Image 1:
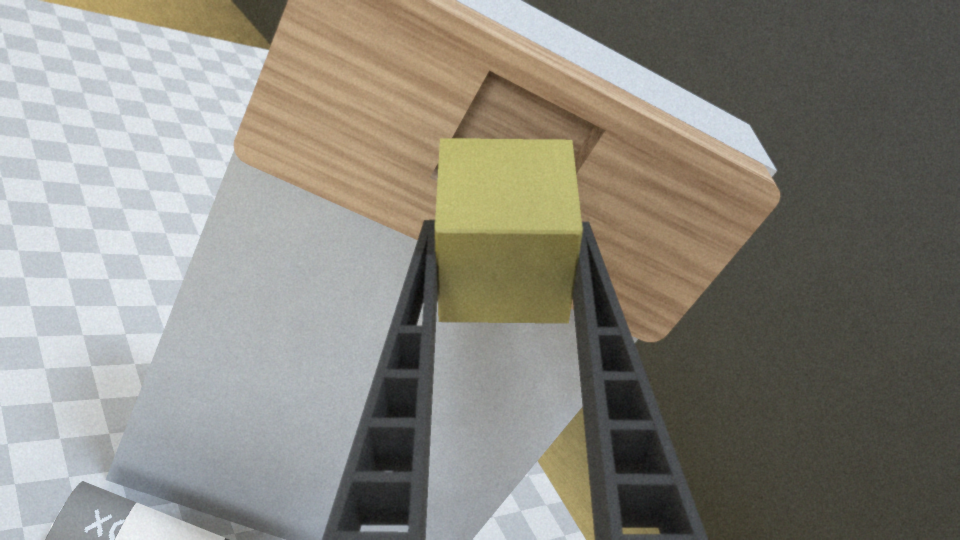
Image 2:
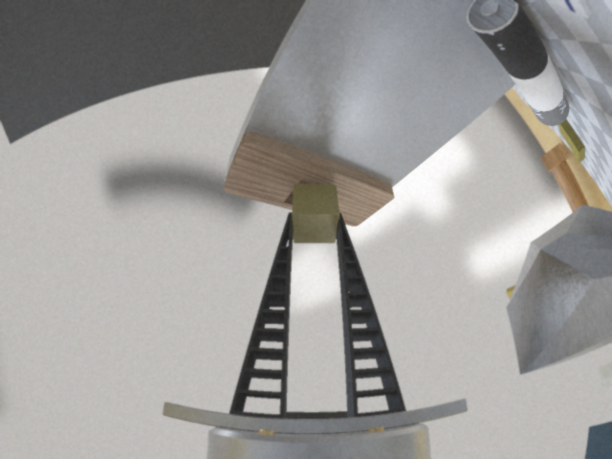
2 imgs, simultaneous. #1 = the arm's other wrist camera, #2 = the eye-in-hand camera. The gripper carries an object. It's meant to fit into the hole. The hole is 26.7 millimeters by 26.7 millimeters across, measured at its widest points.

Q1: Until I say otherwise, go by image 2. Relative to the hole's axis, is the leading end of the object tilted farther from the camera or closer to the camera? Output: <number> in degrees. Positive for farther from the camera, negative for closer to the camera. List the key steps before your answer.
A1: If it were straight, the object would be seen about 54° from end-on
It's seen about 41° from end-on
Its back end leans 54 - 41 = 13° closer to the camera, so its leading end points farther from the camera
Final answer: 13

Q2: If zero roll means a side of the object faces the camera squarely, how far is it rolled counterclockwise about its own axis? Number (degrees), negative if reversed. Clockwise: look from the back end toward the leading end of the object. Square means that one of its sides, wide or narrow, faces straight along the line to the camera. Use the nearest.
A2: -3

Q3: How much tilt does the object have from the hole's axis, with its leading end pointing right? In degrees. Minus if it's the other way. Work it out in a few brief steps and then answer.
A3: Leading end at [314, 199]
20 mm back along its center line: [314, 222]
If it were straight, that would be at [315, 227]
The difference has a component of 0.3 px left
At about 1.7 px/mm, that's 0.3 / 1.7 = 0.2 mm
Its back end leans asin(0.2 / 20) = 1° that way, so its leading end points right
Final answer: 1

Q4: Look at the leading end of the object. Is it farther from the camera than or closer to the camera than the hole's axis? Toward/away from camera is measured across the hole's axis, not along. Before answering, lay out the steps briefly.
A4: Image 2: leading end at [314, 199], hole at [310, 196]
Image 1: leading end at [503, 187], hole at [515, 154]
Let g be the gap along the axis, d the offset away from image 2's camera, and s the offset to the right in image 2
s ≈ 2.6 mm
In image 2 it looks 1.8 mm out along the axis: 0.81 g + 0.59 d - 0.01 s = 1.8
In image 1 it looks 6.4 mm out along the axis: 0.44 g - 0.9 d - 0.02 s = 6.4
Solving: g = 5.5 mm, d = -4.5 mm
Final answer: closer

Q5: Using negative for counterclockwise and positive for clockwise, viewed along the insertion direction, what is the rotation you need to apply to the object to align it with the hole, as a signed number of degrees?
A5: +27°
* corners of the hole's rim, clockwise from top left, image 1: [489, 70], [605, 130], [539, 229], [429, 178]
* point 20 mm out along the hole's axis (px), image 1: [517, 202]
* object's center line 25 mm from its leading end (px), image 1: [506, 277]
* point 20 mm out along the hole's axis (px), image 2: [310, 222]
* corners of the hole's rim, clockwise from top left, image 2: [301, 179], [338, 191], [317, 211], [283, 202]
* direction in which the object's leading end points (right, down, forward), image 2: [0.00, -0.74, 0.67]
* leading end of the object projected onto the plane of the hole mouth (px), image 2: [314, 192]
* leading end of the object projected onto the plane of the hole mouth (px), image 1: [503, 174]
